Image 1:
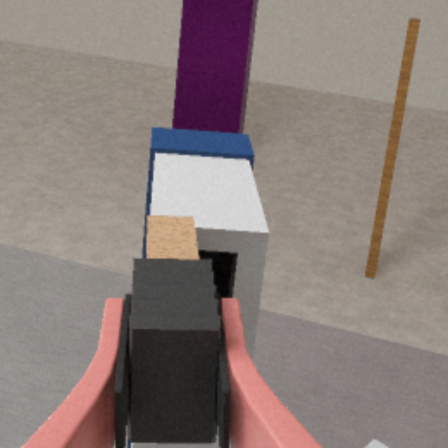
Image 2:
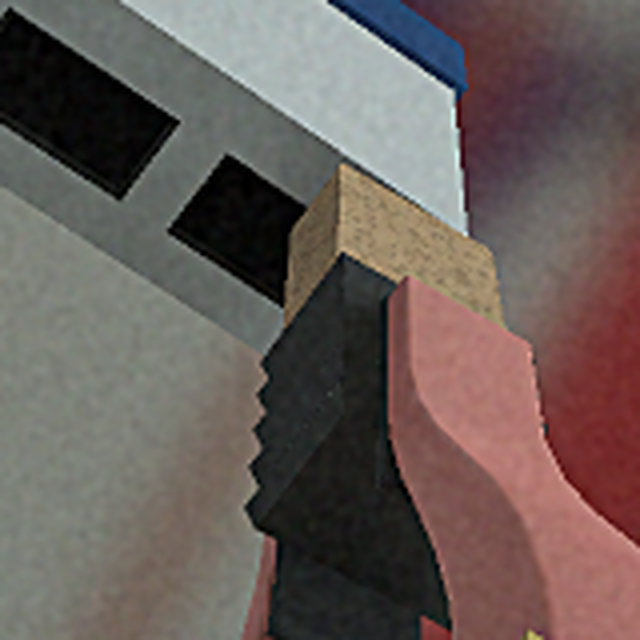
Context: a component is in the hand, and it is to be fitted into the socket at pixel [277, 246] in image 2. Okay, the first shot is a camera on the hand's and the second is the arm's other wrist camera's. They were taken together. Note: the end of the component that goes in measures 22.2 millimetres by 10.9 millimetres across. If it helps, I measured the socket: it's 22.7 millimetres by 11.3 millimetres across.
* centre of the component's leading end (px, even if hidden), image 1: [169, 257]
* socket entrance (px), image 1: [206, 295]
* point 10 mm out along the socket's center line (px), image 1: [207, 318]
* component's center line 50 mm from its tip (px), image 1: [173, 382]
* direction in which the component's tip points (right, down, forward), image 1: [-0.02, -0.24, 0.97]
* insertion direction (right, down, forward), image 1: [0.00, -0.28, 0.96]
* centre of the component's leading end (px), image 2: [392, 237]
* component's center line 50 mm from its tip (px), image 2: [404, 515]
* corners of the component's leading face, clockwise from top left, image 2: [343, 163], [486, 247], [439, 309], [296, 227]
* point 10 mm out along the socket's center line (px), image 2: [270, 287]
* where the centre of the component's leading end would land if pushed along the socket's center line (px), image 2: [392, 233]
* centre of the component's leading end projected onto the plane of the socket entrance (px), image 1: [169, 255]

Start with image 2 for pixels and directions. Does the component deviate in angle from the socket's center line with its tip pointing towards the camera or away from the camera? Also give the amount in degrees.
towards, 2.1 degrees

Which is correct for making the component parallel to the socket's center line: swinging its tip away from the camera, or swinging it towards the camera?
away

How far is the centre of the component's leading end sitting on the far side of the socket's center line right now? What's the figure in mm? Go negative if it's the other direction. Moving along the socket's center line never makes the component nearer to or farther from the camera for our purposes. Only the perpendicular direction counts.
-3.1

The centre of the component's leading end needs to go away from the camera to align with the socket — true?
yes

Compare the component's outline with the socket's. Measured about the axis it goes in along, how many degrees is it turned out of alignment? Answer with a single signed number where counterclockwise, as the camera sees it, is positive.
+2.9 degrees

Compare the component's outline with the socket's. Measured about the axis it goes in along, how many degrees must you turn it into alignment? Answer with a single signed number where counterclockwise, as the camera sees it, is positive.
-2.9 degrees

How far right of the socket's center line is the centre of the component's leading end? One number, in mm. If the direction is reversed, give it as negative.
13.9

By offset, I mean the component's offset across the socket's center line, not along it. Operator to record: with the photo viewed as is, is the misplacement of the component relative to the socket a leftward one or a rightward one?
Rightward

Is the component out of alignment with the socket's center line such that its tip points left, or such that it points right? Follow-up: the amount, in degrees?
left, 1.8 degrees

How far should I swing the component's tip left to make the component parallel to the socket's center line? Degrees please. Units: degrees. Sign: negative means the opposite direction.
-1.8
